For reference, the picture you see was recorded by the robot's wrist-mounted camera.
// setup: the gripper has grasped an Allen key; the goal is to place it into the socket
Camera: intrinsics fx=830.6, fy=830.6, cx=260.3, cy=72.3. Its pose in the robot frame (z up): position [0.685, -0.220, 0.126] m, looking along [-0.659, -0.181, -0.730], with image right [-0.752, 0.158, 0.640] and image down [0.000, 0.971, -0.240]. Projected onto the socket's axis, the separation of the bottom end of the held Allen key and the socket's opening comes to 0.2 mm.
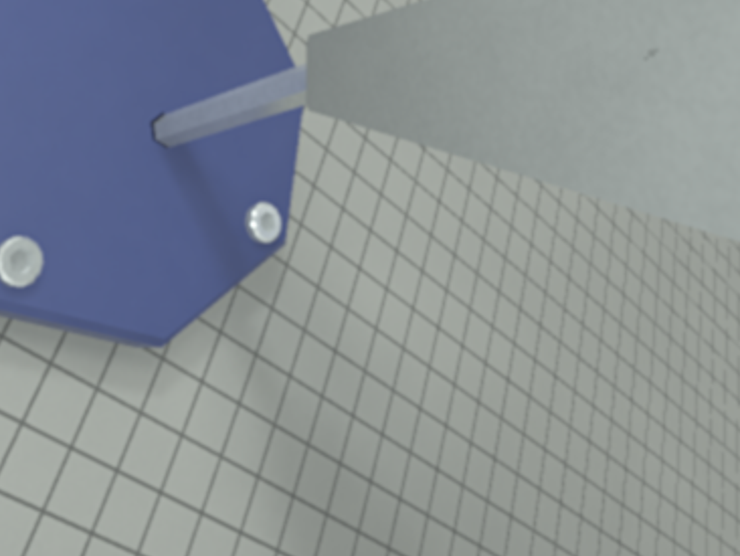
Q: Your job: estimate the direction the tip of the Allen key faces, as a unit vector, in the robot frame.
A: [0.00, 0.00, -1.00]

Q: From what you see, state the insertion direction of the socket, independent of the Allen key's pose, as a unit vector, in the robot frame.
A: [0.00, 0.00, -1.00]

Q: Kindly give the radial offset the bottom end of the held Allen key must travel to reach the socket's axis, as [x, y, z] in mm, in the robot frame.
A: [0.1, -0.2, 0.0]

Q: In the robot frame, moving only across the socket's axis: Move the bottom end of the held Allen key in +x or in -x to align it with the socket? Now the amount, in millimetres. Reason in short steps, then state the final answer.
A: Move down in the image ≈ -0.2 mm, along [-0.22, 0.97, 0.00]
Move away from the camera ≈ 0.0 mm, along [-0.97, -0.22, 0.00]
x: -0.2 × -0.22 + 0.0 × -0.97 = 0.0 mm
Final answer: 0.0 mm

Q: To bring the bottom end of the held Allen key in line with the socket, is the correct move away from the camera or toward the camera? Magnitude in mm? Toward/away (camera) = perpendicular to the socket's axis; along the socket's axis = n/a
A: 0.0 mm
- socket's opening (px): (165, 130)
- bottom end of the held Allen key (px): (165, 131)
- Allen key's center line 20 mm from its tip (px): (238, 106)
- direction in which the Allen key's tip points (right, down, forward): [-0.64, 0.24, 0.73]
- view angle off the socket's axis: 36 deg
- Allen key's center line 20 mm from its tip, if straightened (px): (238, 106)
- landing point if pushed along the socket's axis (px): (165, 131)
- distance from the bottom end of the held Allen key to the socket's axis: 0.2 mm
